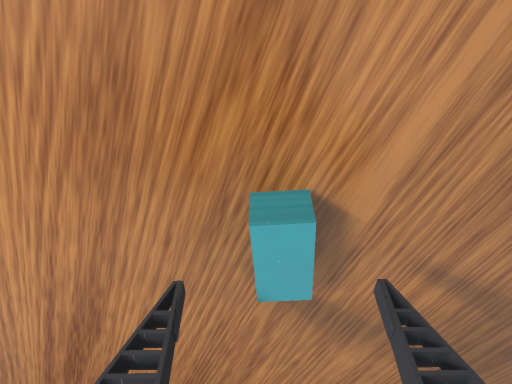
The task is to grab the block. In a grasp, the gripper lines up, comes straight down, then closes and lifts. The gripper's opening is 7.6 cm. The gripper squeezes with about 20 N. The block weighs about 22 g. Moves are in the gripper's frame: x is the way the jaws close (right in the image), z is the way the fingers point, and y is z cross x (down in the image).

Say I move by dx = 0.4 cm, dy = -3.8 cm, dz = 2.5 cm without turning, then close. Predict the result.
The fingers miss it, and close on air.

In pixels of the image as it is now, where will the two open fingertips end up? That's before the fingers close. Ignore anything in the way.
[191, 172] and [387, 171]

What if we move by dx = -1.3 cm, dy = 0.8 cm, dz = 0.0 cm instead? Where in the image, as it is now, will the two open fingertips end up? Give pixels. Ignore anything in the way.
[156, 298] and [340, 297]

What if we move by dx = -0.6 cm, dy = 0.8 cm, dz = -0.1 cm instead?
[171, 300] and [357, 299]

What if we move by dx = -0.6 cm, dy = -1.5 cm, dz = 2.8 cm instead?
[176, 212] and [352, 211]

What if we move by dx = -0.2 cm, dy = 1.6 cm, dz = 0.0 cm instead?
[184, 309] and [362, 307]

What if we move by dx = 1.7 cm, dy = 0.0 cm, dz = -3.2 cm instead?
[222, 369] and [454, 367]
